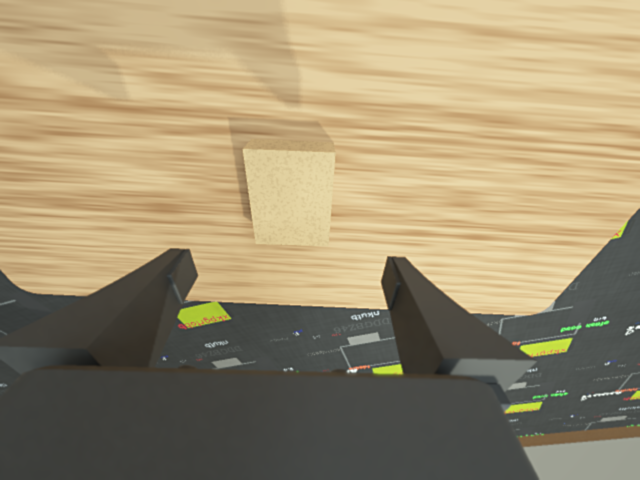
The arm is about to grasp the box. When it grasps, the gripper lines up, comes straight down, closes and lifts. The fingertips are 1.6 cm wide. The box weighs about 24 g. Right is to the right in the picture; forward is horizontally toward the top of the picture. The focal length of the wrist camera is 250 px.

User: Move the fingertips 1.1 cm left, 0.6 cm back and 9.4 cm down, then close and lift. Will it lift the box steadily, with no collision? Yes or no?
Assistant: Yes

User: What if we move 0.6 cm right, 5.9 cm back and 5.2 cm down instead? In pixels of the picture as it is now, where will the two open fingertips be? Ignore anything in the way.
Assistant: [254, 276] and [365, 280]

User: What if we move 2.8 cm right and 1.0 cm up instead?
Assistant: [252, 278] and [454, 285]

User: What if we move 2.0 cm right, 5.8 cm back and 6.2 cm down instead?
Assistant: [275, 266] and [381, 270]

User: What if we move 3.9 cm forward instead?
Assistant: [161, 178] and [398, 188]

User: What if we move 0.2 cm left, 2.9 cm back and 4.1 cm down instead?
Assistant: [230, 254] and [360, 259]

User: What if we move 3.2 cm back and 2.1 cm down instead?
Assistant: [225, 280] and [368, 285]

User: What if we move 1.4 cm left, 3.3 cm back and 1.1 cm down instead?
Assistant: [195, 295] and [346, 300]

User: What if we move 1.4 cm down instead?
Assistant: [206, 243] and [377, 250]
